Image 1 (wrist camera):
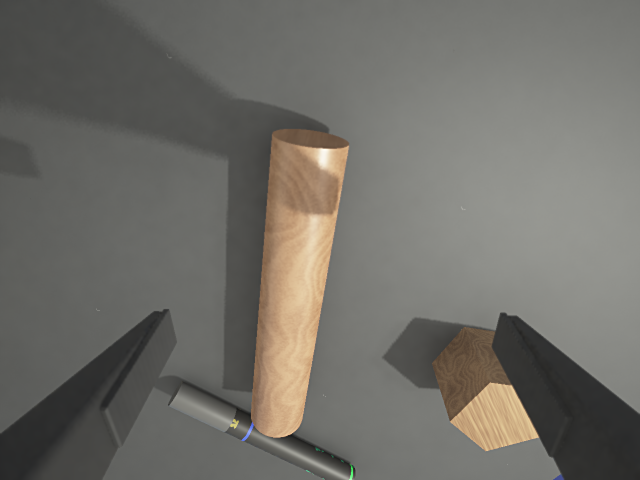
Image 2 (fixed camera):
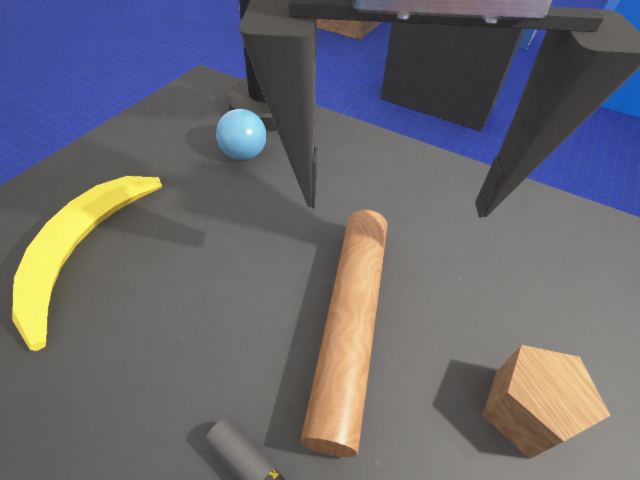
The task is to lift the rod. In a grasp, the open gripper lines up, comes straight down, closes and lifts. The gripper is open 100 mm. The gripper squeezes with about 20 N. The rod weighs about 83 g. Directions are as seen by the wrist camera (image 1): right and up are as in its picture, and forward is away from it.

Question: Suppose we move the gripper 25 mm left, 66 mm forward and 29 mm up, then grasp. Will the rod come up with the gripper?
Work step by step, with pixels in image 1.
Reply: Open fingertips: (174, 236) and (379, 237)
Their height above the table: 11 mm
Way in: clear.
The fingers overlap it by 21 mm from their tips.
Width at the pads: 32 mm
Once gripped, the pads press on it about 5° from head-on.
Weight: about 83 g
Center of mass: (290, 303), 36 mm horizontally from the middle of where it's gripped
The pads can hold that.
Answer: Yes.

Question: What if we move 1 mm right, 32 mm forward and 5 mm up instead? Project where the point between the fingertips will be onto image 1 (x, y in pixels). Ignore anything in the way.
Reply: (332, 295)

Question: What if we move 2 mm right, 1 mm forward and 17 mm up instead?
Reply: (338, 270)
